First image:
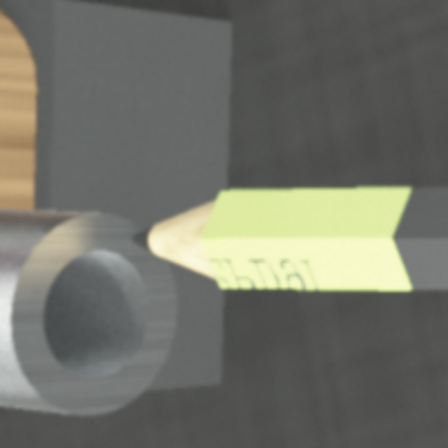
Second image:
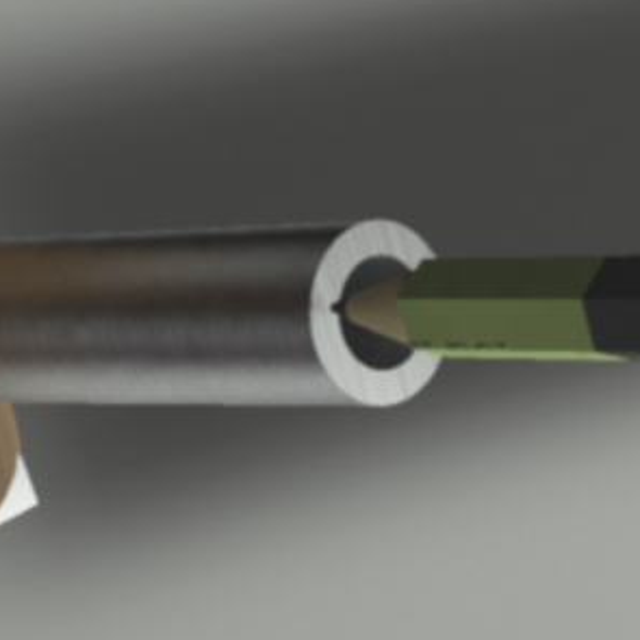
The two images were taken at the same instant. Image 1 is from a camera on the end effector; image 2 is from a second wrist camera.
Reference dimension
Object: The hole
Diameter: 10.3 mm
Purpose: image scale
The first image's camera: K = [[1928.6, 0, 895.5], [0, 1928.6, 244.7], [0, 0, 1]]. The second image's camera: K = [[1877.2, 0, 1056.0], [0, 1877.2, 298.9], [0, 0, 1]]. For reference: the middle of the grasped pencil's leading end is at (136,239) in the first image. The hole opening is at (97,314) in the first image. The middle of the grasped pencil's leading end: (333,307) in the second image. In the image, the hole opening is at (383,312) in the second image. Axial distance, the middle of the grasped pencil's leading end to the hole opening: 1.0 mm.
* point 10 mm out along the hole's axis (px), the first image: (187,322)
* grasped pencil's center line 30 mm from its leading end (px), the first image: (421,238)
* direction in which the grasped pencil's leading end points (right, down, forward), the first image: [-0.89, 0.00, 0.46]
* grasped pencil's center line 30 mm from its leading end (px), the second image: (609,308)
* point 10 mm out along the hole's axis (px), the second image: (470,311)
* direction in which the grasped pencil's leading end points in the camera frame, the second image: [-0.89, 0.00, 0.46]
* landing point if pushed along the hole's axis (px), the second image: (324,307)
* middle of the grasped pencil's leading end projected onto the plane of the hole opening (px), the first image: (127,238)
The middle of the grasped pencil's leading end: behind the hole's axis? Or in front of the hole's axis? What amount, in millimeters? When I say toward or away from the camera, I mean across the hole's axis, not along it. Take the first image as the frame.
behind, 2.3 mm
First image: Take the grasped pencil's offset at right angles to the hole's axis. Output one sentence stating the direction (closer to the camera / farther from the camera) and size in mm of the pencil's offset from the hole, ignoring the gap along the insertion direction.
The pencil is 2.3 mm farther from the camera.
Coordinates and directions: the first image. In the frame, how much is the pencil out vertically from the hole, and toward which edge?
6.3 mm, toward the top edge
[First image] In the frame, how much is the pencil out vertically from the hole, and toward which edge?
6.3 mm, toward the top edge
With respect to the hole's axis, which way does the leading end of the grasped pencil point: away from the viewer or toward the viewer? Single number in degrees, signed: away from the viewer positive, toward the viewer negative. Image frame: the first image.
0
